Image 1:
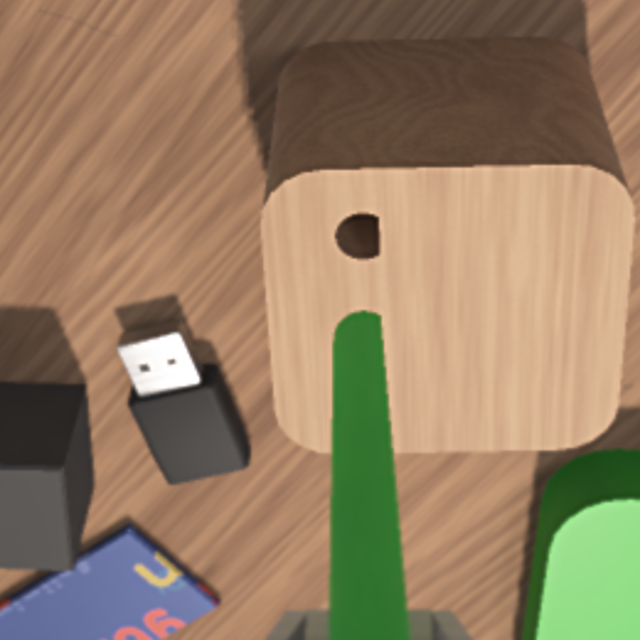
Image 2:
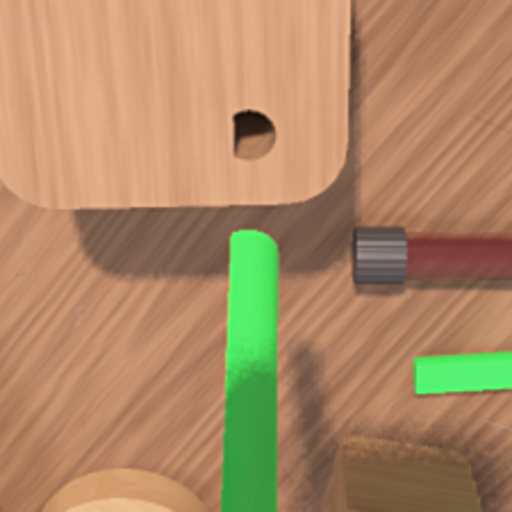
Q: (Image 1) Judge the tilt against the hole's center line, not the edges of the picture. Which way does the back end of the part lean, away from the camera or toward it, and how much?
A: Toward the camera, 18 degrees.
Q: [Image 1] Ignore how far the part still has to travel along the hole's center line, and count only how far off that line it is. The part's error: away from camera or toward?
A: Toward the camera.
